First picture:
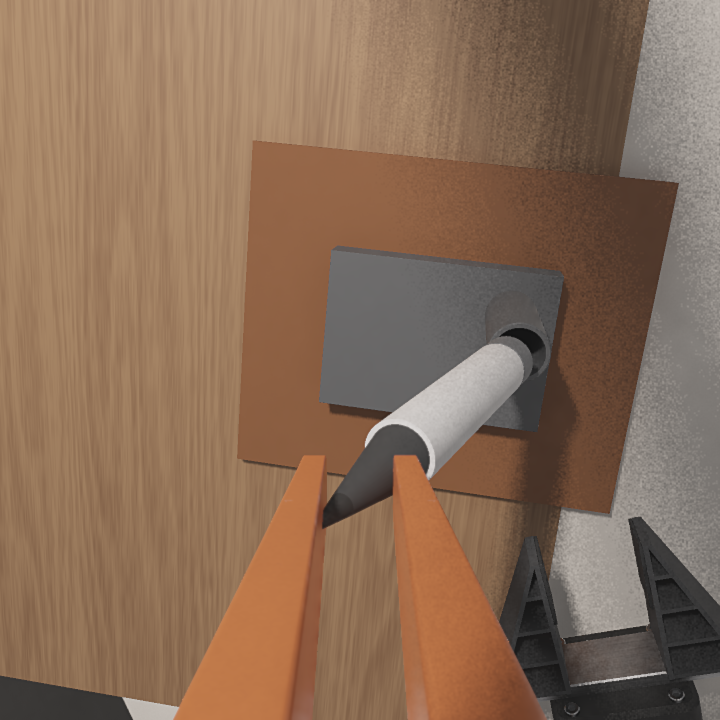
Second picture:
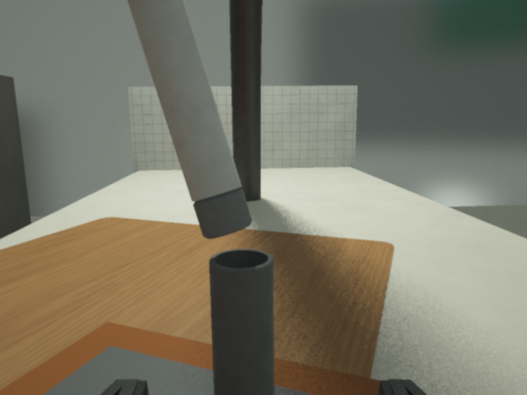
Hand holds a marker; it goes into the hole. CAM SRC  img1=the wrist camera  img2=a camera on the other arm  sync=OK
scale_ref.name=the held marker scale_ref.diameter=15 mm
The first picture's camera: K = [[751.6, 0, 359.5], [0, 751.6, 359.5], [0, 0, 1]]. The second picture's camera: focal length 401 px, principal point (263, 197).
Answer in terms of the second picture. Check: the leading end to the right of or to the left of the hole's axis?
left

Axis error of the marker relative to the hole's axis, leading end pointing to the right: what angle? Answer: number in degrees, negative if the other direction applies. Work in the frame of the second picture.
15.8

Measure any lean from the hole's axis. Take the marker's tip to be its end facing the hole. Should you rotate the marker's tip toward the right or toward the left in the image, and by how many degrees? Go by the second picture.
Toward the left, 15.8°

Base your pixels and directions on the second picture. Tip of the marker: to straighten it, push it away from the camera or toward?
Away

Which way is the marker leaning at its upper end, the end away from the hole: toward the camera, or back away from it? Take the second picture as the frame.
Back away from it

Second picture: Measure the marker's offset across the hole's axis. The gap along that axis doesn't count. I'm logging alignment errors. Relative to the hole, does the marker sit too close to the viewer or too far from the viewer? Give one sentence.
It sits too far from the viewer.

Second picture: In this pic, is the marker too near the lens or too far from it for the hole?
Too far

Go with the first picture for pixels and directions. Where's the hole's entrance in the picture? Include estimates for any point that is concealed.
(519, 353)

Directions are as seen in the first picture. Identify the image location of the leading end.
(507, 360)

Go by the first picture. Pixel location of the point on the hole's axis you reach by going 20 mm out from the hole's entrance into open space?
(523, 372)

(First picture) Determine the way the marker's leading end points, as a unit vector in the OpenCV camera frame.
[0.43, -0.23, 0.87]

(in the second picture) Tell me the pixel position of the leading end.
(228, 231)

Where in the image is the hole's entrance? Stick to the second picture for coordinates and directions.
(241, 258)

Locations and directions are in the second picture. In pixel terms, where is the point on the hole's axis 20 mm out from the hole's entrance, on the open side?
(239, 191)

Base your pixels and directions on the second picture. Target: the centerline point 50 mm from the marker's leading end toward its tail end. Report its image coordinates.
(175, 63)

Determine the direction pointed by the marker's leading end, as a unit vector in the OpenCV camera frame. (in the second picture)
[0.29, 0.95, 0.07]

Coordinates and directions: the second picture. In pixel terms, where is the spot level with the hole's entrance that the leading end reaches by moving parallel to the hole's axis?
(229, 257)

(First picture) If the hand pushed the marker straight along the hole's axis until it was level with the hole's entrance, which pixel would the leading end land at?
(506, 353)

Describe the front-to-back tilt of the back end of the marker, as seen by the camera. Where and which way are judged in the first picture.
Leaning toward the camera

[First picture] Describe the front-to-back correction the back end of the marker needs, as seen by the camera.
Leaning away from the camera
